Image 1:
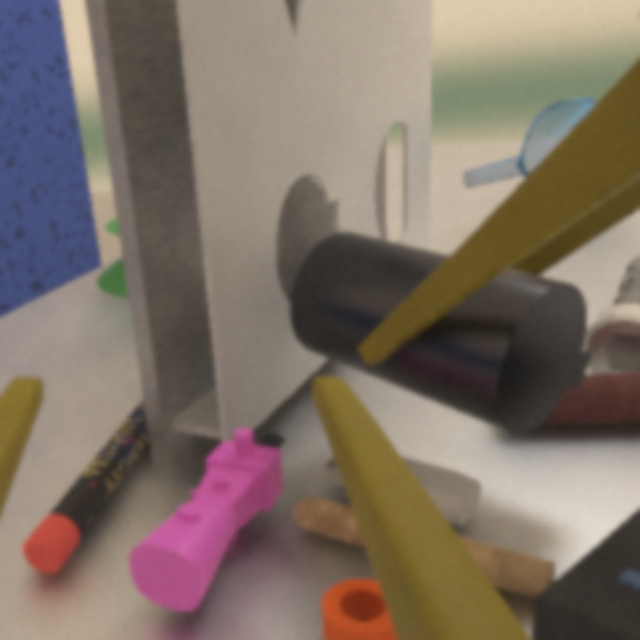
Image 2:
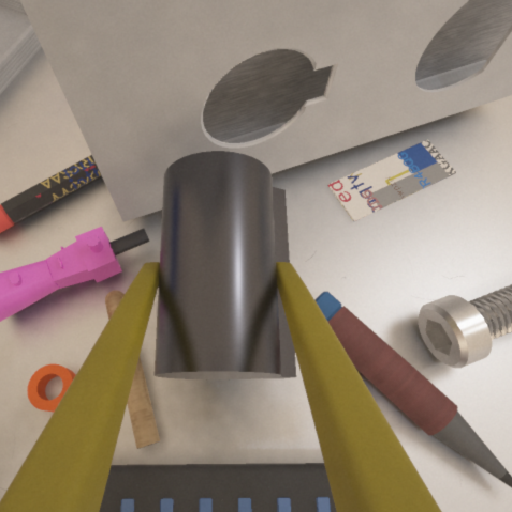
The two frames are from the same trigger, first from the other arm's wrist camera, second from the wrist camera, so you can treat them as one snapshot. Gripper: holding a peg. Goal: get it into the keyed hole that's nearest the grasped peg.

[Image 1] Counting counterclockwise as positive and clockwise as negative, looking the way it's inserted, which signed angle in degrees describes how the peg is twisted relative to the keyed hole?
-25.3°

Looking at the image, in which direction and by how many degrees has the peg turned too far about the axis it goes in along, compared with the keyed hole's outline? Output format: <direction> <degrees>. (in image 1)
clockwise 25.3

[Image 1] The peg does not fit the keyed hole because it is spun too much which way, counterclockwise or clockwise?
clockwise

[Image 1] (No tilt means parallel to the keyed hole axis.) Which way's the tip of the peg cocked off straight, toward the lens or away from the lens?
Away

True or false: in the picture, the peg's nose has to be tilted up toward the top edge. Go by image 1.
False

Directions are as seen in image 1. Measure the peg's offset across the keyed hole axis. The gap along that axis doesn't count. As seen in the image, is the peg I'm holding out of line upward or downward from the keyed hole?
downward

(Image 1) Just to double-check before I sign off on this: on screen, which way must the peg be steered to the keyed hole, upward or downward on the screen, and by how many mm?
Upward, 15.0 mm

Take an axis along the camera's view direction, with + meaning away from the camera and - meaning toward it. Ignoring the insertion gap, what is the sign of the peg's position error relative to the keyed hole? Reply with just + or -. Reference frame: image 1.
-

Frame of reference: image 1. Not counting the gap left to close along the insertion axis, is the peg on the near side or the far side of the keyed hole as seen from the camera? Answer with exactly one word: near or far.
near

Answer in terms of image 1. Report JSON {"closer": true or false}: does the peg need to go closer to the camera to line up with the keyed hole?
{"closer": false}
